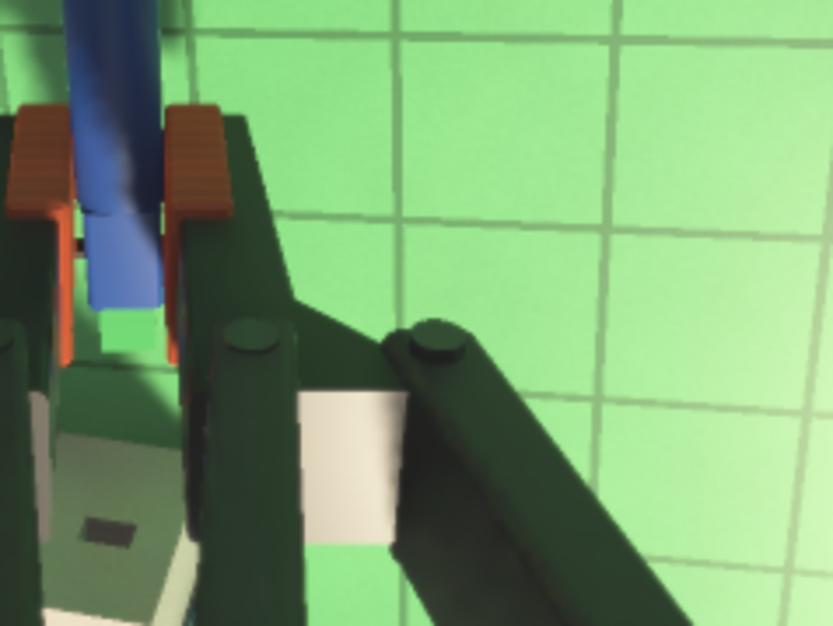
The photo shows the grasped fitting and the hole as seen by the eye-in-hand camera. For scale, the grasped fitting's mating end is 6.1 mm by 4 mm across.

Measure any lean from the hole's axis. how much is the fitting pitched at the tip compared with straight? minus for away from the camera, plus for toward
-11.8°
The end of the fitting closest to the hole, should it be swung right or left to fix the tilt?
It should be swung left.
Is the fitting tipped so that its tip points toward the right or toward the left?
Its tip points toward the right.
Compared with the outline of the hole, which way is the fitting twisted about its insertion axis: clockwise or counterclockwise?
It's twisted counterclockwise.
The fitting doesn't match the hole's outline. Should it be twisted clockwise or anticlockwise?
clockwise
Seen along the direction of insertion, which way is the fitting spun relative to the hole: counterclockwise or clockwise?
It's spun counterclockwise.
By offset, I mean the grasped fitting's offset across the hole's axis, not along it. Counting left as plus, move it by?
2.5 mm
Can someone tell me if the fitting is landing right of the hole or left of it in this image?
It's landing right of it.
